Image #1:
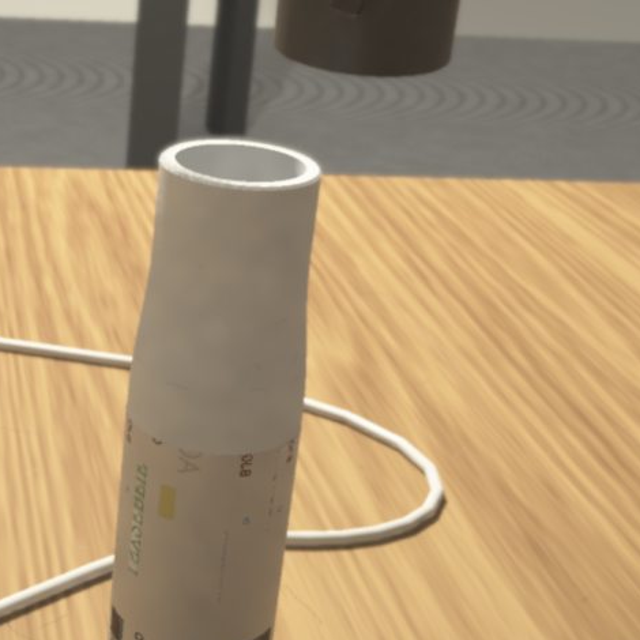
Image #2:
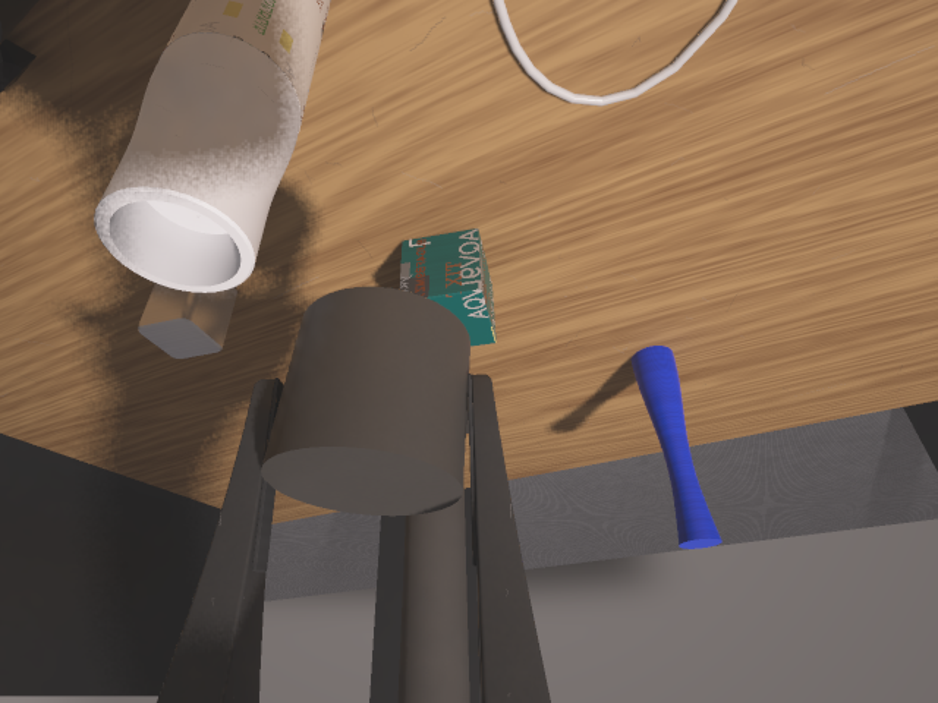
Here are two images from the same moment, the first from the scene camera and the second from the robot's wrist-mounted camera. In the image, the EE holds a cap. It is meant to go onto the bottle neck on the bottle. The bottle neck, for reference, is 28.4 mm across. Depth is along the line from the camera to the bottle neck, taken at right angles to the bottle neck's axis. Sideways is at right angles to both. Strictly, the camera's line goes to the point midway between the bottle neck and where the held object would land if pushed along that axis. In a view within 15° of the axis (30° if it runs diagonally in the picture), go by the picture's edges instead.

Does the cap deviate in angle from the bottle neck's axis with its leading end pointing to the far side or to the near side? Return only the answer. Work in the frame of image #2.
near side
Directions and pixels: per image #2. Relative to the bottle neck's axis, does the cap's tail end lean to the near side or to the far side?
far side
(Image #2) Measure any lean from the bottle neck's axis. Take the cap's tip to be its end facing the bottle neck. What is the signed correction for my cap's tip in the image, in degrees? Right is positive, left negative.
-4°
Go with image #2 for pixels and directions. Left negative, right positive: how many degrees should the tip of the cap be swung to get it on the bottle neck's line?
-4°
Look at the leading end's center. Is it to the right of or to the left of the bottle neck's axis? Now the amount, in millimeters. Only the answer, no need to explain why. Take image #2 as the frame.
42 mm right
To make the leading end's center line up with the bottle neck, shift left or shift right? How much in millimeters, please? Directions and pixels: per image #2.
42 mm left
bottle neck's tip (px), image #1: (240, 162)
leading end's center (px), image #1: (361, 51)
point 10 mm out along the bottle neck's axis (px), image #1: (246, 106)
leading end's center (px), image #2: (387, 340)
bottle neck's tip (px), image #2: (177, 247)
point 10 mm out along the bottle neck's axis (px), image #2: (162, 286)
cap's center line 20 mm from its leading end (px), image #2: (372, 429)
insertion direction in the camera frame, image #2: [-0.03, -0.83, 0.55]
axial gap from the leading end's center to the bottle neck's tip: 14 mm
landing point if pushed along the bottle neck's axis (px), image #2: (390, 288)
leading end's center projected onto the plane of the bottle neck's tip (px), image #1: (351, 120)
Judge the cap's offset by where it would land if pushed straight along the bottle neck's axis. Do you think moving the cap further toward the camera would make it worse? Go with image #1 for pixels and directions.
No
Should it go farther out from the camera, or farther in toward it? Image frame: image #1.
Farther in toward the camera, 38 mm.
